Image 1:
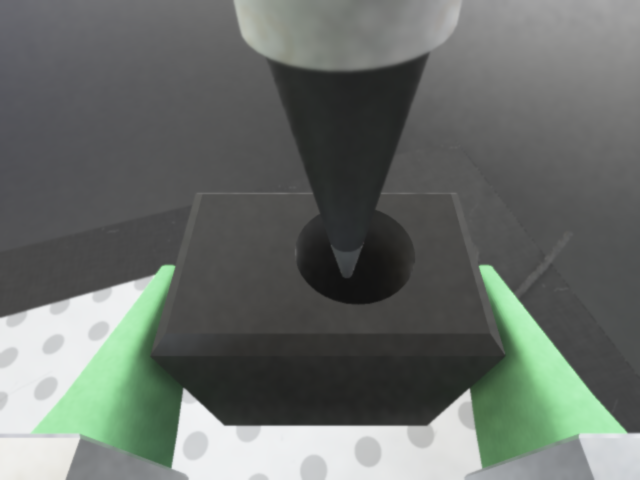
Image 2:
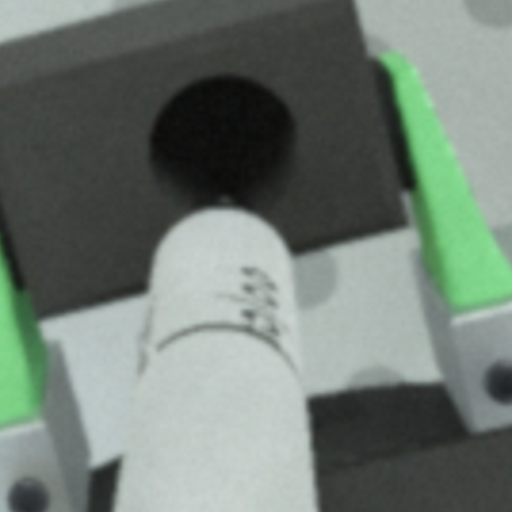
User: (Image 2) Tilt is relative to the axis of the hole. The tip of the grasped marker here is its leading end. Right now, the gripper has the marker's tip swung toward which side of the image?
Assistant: Right

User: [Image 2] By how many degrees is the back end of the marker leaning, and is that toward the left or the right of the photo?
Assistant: 3°, toward the left.

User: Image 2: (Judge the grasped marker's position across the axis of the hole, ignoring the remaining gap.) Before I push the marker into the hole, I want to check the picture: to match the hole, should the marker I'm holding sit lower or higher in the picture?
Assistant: higher
